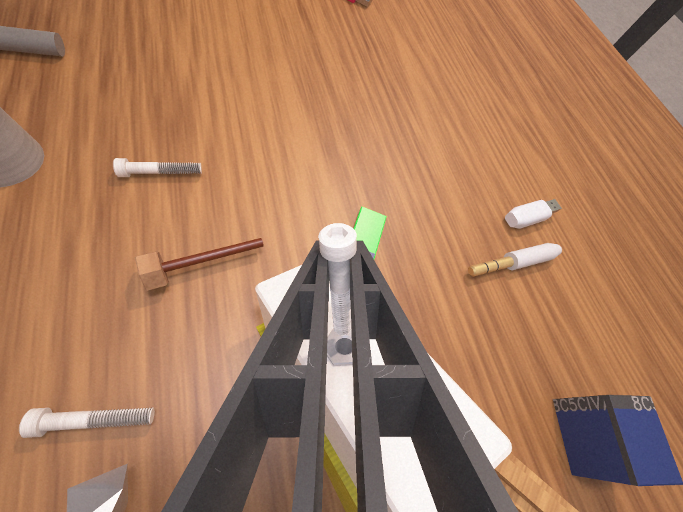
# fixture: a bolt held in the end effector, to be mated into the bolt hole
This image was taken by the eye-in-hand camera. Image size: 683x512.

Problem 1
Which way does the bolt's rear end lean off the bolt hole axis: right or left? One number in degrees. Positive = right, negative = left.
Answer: -2
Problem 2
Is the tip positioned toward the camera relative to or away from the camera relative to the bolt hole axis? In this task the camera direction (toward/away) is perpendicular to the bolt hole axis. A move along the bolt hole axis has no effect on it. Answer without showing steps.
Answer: Away
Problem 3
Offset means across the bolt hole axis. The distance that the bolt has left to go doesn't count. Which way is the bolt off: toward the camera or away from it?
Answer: Away from the camera, 2 mm.
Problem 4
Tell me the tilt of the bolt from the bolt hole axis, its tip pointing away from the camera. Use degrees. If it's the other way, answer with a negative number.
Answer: +1
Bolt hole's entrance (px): (344, 344)
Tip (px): (342, 328)
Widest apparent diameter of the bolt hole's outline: 19 px
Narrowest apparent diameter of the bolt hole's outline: 17 px
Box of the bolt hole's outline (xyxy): [335, 336, 354, 353]
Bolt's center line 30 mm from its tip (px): (338, 262)
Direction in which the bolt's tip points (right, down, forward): [0.03, 0.73, 0.69]
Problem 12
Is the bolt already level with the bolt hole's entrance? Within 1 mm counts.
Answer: No
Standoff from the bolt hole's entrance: 0.007 m
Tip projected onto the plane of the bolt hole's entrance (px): (342, 339)
